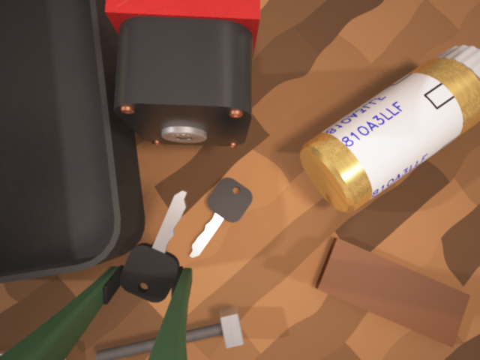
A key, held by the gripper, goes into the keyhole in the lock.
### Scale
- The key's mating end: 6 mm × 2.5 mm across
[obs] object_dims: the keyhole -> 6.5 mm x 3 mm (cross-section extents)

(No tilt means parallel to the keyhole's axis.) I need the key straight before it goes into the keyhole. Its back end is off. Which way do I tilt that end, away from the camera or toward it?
Toward the camera.
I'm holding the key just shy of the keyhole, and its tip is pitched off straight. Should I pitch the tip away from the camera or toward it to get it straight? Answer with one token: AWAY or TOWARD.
AWAY
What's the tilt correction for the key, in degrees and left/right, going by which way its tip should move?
20° left
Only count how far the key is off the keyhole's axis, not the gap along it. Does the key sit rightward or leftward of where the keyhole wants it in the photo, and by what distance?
Rightward, 1.1 mm
